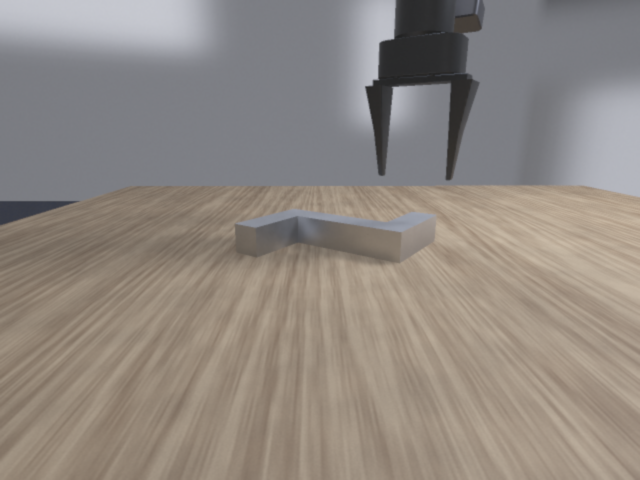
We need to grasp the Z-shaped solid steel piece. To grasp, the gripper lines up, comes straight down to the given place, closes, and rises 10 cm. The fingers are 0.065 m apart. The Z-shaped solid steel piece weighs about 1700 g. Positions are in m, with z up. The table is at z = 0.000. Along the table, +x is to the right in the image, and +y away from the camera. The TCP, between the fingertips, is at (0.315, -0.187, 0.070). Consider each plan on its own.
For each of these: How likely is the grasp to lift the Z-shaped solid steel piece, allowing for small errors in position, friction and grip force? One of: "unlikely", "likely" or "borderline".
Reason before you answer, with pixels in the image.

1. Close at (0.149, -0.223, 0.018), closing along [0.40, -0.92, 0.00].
Open fingertips: (236, 229) and (252, 246)
Their height above the table: 0.018 m
Way in: clear.
The fingers overlap it by 0.012 m from their tips.
They meet a corner or a slope.
That's too steep for friction to hold.
Answer: unlikely

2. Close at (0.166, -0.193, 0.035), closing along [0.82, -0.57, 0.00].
Open fingertips: (242, 209) and (290, 217)
Their height above the table: 0.035 m
Way in: clear.
Between the pads: nothing. They close 0.006 m short of it.
Answer: unlikely
